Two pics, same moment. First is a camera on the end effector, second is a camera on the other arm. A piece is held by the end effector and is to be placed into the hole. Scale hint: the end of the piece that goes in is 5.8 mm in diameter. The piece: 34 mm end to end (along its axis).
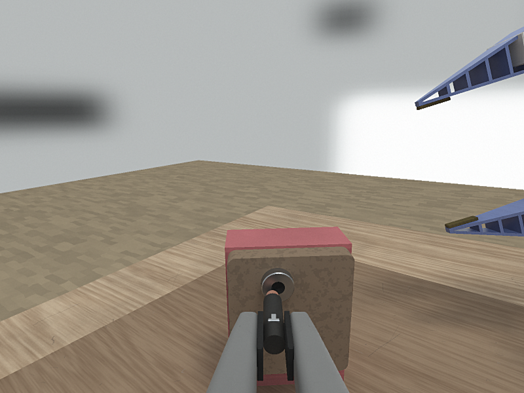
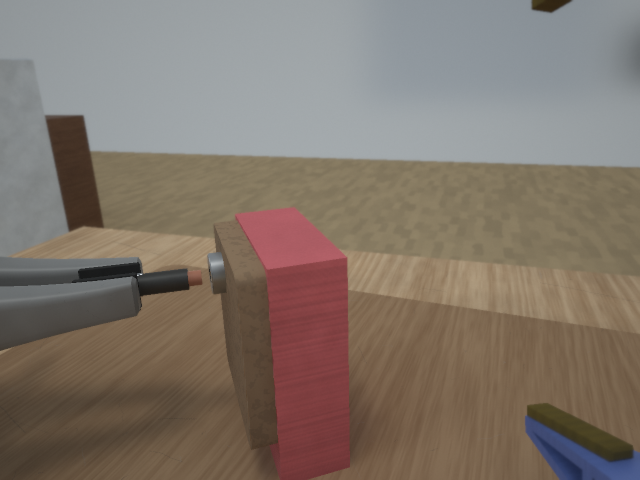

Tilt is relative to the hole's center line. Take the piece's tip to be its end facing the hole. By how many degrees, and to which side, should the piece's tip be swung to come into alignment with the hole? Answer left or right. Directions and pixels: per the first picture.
3 degrees, left
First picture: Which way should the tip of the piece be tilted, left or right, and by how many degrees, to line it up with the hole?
Left, 3 degrees
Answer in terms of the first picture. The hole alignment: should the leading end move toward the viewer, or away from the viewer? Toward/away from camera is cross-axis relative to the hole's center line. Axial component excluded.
toward
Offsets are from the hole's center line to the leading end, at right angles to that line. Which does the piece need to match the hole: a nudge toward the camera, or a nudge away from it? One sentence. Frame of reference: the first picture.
It needs a nudge toward the camera.
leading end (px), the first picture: [272, 295]
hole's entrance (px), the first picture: [278, 288]
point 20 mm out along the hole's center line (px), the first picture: [282, 312]
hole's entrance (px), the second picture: [210, 274]
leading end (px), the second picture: [201, 277]
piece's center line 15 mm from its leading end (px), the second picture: [161, 282]
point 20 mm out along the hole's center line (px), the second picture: [155, 282]
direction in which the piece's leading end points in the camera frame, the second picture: [0.97, -0.11, 0.24]
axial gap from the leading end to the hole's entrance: 3.1 mm
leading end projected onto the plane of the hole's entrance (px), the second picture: [209, 276]
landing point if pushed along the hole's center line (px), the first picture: [271, 292]
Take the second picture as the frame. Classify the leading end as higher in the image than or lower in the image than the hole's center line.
lower
